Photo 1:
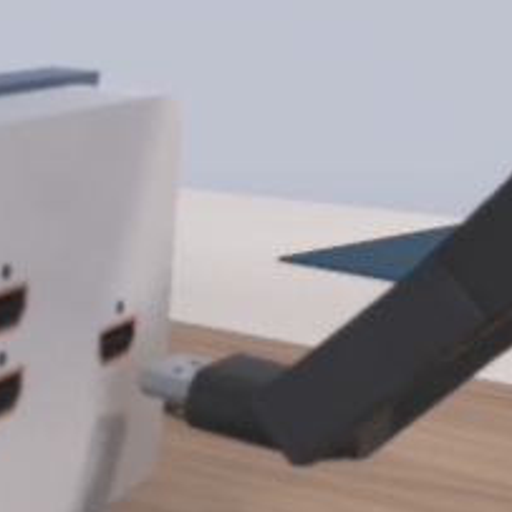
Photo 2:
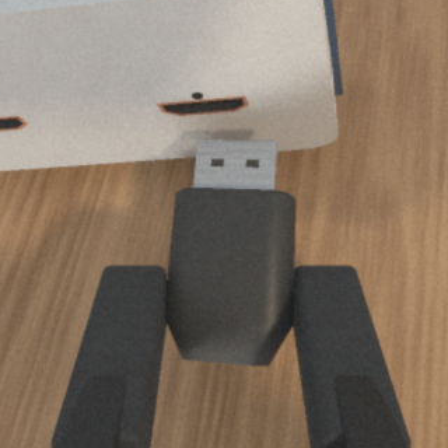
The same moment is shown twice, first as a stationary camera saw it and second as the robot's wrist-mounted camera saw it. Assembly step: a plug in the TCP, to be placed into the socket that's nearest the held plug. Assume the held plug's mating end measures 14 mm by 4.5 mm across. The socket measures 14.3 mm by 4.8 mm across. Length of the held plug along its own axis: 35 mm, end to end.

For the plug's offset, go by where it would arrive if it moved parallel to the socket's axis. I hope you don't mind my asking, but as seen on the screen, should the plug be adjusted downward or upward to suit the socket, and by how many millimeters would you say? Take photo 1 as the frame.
Upward, 4.0 mm
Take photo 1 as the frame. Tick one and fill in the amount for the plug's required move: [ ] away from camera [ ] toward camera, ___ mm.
Toward camera, 6.2 mm
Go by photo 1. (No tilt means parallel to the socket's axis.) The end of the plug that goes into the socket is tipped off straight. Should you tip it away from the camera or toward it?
toward
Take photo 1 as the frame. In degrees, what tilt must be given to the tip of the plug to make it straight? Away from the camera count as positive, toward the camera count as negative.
-4°
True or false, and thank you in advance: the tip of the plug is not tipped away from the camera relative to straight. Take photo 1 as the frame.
False
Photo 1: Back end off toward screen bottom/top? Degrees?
Toward screen bottom, 6°
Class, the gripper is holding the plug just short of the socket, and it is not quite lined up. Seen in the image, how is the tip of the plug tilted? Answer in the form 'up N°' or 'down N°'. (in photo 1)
up 6°
